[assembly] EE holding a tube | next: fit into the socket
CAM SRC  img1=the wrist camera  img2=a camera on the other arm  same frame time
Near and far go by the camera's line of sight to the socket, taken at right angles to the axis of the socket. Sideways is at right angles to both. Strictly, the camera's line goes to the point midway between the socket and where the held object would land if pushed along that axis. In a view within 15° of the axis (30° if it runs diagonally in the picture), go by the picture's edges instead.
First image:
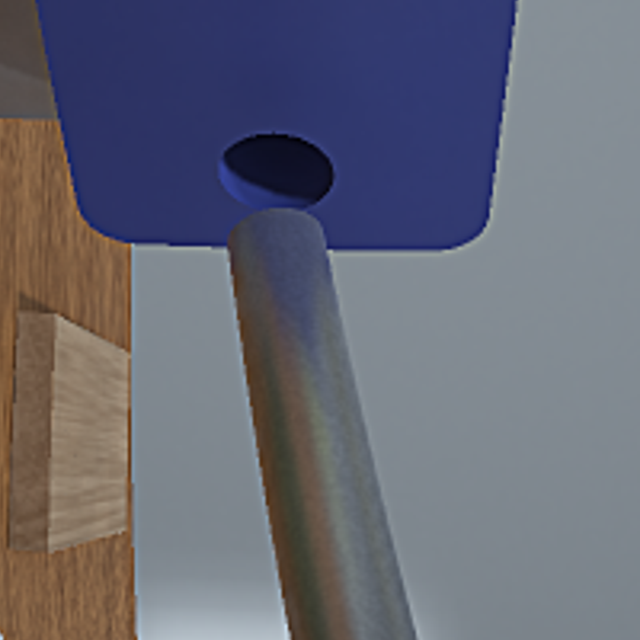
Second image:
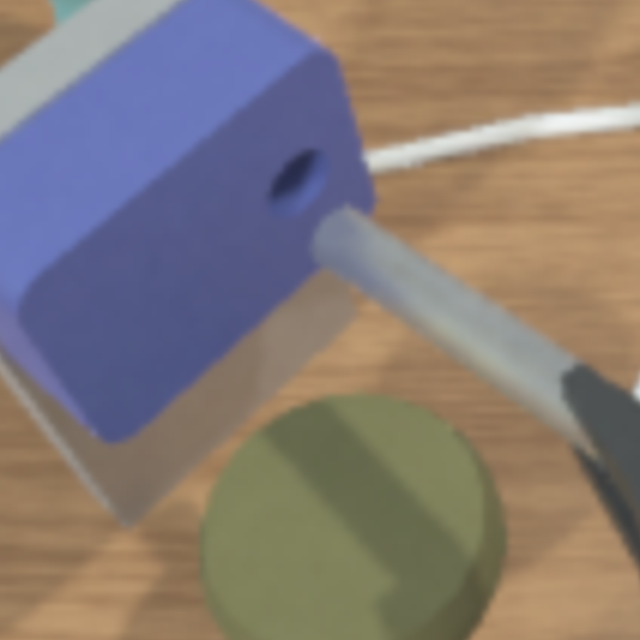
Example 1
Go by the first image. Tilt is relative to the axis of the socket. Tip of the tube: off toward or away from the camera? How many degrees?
Away, 2.3°
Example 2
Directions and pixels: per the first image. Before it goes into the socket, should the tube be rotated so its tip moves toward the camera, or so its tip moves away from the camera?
It should be rotated so its tip moves toward the camera.
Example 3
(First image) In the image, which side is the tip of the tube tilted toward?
Left
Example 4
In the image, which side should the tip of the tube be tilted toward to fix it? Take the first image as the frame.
Right
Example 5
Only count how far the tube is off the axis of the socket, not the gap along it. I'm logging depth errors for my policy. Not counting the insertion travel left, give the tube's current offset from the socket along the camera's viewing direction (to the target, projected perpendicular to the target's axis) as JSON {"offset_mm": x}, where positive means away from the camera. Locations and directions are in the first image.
{"offset_mm": -4.1}
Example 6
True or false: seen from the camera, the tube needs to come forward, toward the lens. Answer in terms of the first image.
False
